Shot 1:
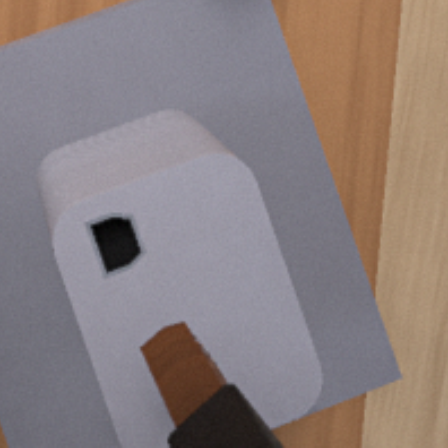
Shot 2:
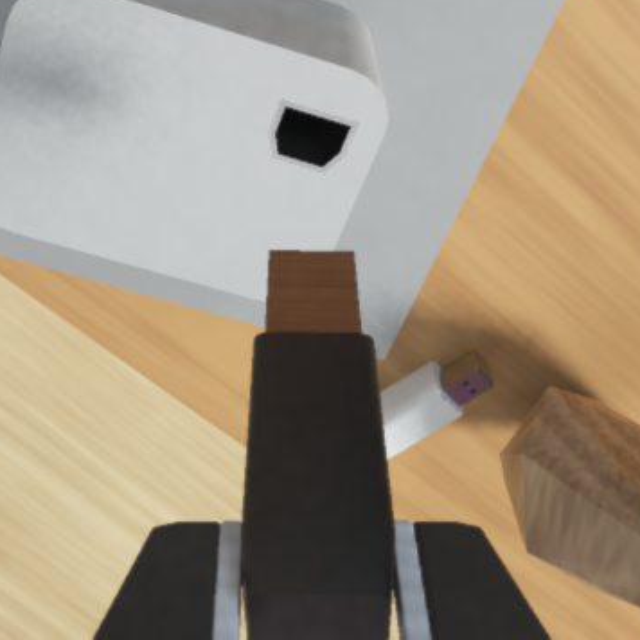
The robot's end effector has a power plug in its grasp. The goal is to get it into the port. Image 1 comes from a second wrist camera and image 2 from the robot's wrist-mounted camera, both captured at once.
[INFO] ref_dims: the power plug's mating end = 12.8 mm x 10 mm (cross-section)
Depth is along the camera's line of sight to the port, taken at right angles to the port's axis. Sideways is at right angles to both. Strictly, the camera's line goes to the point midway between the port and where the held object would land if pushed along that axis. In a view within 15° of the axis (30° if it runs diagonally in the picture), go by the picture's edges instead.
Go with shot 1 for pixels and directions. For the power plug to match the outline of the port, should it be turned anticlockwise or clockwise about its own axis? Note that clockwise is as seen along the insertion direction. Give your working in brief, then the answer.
Across its tip, its midline runs from x=158, y=371 to x=197, y=337
Matched to the port, that would run from x=155, y=364 to x=201, y=344
So it's rolled about 19° anticlockwise
Final answer: Clockwise

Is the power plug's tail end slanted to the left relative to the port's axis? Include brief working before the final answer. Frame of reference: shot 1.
Tip at x=178, y=354
10 mm back along its center line: x=203, y=403
If it were straight, that would be at x=202, y=404
The difference has a component of 2.0 px to the right
At about 5.64 px/mm, that's 2.0 / 5.64 = 0.4 mm
Its tail end leans asin(0.4 / 10) = 2° that way, so its tip points to the left
Final answer: No

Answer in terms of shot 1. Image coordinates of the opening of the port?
x=117, y=242

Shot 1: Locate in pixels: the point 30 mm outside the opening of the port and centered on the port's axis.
x=160, y=337

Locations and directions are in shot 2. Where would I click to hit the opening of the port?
x=309, y=138

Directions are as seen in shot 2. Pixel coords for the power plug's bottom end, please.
x=311, y=275

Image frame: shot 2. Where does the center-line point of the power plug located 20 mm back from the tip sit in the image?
x=313, y=393

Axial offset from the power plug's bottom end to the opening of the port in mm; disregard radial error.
34.8 mm

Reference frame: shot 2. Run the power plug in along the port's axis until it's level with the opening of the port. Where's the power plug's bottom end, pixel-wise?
x=306, y=145

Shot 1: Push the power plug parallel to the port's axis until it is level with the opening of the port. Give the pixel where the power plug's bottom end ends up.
x=122, y=240

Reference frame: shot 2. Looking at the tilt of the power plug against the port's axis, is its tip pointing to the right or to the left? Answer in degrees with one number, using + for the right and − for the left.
1

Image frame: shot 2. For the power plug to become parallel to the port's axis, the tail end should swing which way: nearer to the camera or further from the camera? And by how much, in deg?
2° nearer

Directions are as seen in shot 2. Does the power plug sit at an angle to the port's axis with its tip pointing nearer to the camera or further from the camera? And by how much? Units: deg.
2° nearer

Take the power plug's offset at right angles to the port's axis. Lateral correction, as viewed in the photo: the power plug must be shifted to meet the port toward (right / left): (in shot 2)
Right

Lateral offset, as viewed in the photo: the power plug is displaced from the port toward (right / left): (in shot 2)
Left
